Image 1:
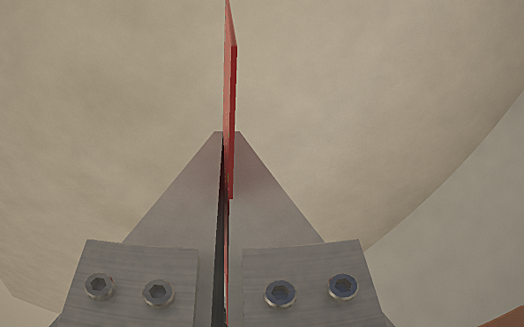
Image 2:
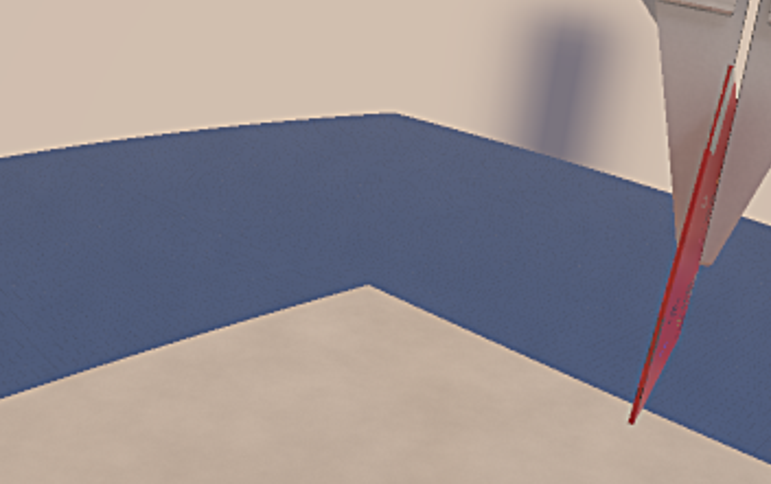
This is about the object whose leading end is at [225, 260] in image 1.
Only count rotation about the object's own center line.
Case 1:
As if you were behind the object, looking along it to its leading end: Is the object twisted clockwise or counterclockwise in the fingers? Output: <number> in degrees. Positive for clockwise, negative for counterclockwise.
-2
